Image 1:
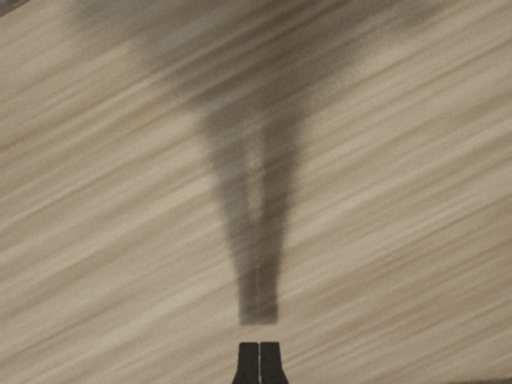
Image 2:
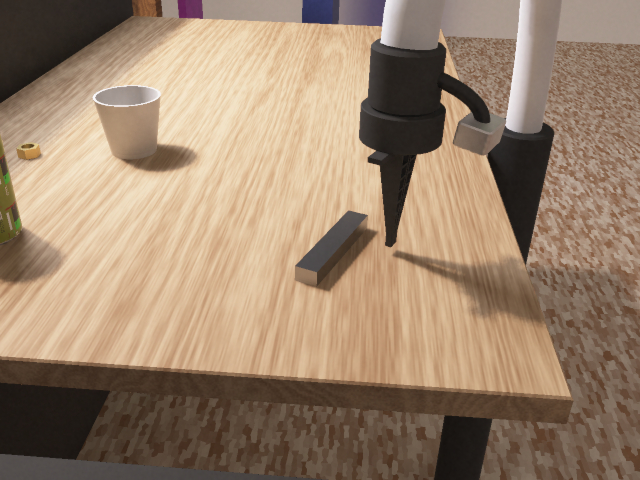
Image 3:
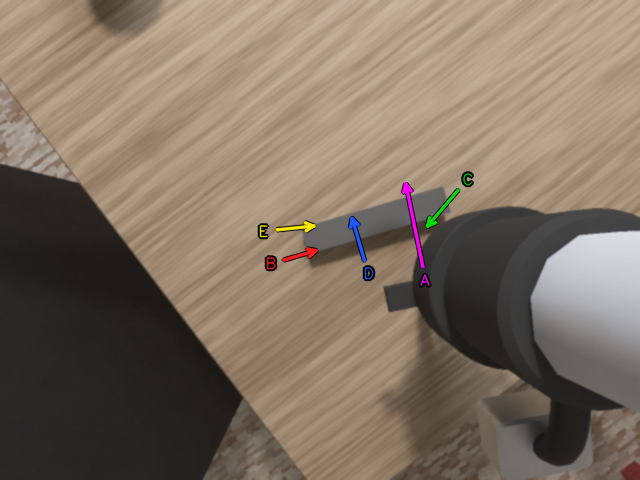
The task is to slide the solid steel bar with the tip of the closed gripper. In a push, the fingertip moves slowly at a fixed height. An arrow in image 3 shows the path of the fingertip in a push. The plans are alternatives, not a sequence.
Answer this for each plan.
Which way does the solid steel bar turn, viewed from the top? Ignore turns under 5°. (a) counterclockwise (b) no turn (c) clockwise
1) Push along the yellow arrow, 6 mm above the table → b
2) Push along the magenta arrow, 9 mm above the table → a
